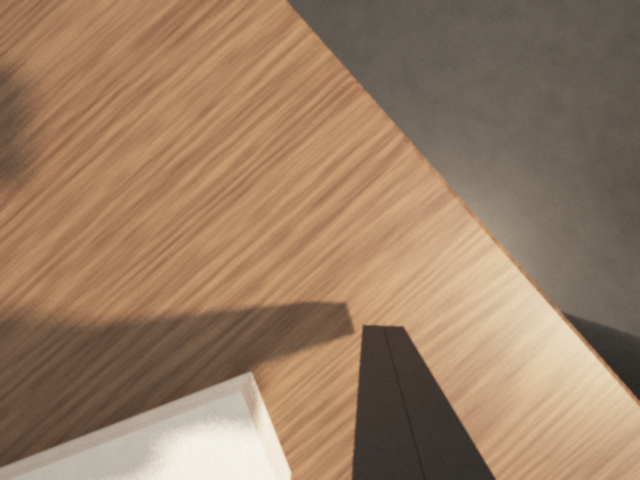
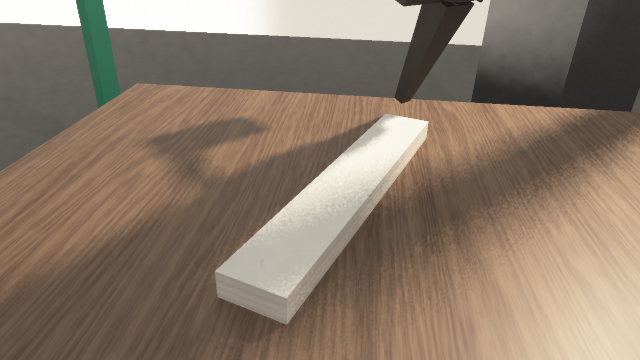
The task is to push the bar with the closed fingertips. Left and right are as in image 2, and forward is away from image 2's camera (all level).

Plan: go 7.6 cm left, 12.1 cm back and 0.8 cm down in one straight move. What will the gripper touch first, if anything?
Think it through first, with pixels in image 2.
Path of the gripper's tip: (401, 100) to (324, 161)
Height above the table: 1.5 cm to 0.6 cm
After 3.9 cm, a finger hits the bar at (385, 113).
Answer: The bar
